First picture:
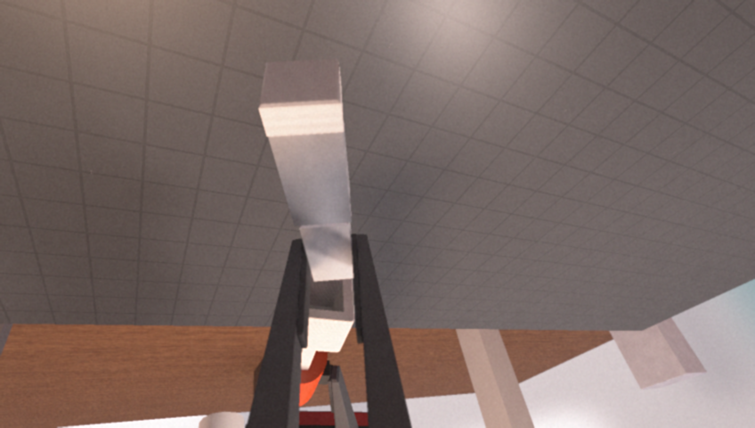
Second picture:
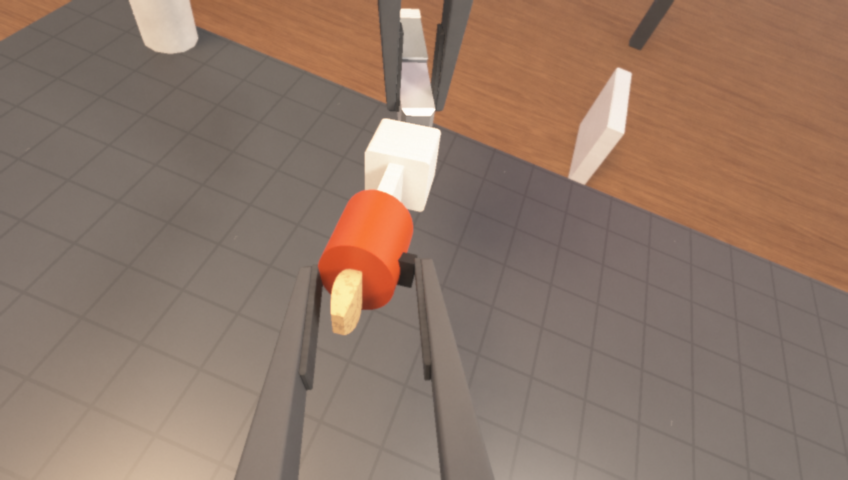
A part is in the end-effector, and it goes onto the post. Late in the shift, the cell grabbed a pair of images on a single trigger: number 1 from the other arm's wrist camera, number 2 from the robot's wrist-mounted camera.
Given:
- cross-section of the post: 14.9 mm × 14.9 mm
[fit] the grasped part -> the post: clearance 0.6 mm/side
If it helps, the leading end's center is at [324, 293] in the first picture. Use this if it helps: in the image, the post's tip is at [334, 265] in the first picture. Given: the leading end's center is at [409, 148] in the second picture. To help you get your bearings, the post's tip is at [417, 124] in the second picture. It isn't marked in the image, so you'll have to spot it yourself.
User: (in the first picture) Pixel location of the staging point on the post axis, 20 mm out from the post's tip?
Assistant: [338, 289]
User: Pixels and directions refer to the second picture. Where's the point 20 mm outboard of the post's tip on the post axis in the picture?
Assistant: [422, 156]
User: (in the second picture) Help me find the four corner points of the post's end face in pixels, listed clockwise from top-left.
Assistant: [406, 115], [430, 115], [427, 133], [404, 133]
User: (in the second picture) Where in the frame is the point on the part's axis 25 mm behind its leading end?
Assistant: [394, 185]
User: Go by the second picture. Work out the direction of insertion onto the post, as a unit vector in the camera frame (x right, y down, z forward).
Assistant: [-0.11, -0.83, 0.54]
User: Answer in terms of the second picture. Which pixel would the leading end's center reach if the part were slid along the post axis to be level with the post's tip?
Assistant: [405, 120]
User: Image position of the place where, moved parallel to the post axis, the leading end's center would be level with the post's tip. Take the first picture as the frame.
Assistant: [319, 272]
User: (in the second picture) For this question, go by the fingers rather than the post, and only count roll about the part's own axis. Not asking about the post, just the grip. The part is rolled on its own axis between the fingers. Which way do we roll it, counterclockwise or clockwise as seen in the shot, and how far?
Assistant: Counterclockwise, 6°
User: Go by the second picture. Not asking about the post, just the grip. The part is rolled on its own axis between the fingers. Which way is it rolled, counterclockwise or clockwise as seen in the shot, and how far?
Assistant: Clockwise, 6°
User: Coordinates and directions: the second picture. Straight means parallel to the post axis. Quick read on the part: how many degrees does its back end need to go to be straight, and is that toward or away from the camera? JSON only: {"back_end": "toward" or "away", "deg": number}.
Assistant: {"back_end": "away", "deg": 14}
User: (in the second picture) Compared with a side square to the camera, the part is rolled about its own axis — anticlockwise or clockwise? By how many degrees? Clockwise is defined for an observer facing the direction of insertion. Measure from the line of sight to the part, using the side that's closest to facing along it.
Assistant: Anticlockwise, 14°
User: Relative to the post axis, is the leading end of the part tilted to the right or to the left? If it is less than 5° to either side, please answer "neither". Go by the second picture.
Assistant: Right
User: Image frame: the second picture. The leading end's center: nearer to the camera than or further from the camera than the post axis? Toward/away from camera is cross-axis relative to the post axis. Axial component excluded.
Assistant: Nearer
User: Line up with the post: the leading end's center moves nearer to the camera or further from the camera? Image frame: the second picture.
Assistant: Further
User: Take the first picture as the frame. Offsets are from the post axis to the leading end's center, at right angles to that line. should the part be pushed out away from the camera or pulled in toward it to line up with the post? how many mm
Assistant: pushed out away from the camera, 1.6 mm
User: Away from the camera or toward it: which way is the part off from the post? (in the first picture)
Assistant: toward
